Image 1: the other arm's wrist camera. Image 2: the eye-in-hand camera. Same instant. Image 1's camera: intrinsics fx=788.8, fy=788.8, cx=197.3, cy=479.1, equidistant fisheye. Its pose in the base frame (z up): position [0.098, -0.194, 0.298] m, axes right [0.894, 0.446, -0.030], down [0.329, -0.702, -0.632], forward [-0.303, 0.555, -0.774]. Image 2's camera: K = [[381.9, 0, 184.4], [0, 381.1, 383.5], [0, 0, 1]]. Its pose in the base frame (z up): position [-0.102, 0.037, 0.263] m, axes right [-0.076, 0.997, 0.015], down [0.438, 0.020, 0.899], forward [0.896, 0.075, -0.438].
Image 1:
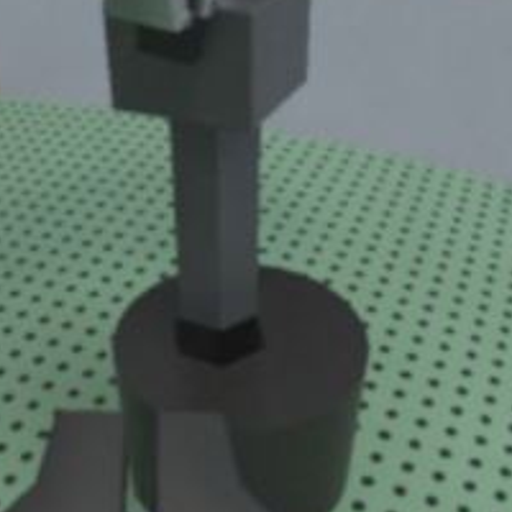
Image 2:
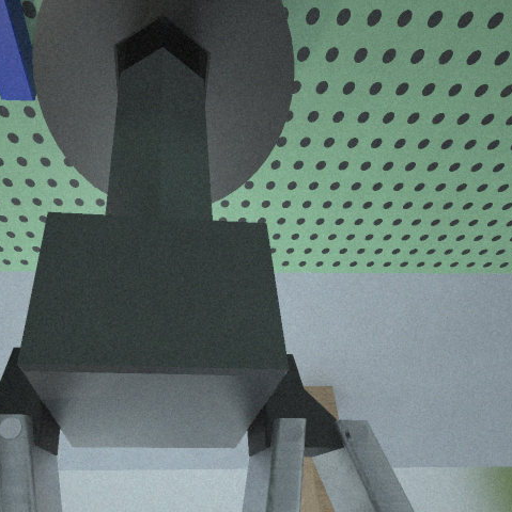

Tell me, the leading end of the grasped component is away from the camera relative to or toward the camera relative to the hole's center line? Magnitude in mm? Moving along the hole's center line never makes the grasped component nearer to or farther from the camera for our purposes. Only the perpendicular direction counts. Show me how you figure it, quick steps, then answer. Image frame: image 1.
Image 1: tip at [216, 304], hole at [218, 333]
Image 2: tip at [161, 101], hole at [162, 81]
Let g be the gap along the axis, d the offset away from image 1's camera, and s the offset to the right in image 1
s ≈ -0.6 mm
In image 1 it looks 12.2 mm out along the axis: 0.76 g + 0.65 d = 12.2
In image 2 it looks 0.0 mm across the axis (right is positive): 0.9 d + 0.44 s = 0.0
Solving: g = 15.8 mm, d = 0.3 mm
So: 0.3 mm away
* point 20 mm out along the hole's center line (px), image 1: [218, 296]
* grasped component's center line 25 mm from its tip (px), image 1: [216, 254]
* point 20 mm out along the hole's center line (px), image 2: [161, 109]
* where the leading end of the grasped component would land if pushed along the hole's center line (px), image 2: [162, 79]
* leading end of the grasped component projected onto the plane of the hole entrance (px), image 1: [217, 332]

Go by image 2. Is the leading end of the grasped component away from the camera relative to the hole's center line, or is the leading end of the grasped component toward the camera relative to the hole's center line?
toward
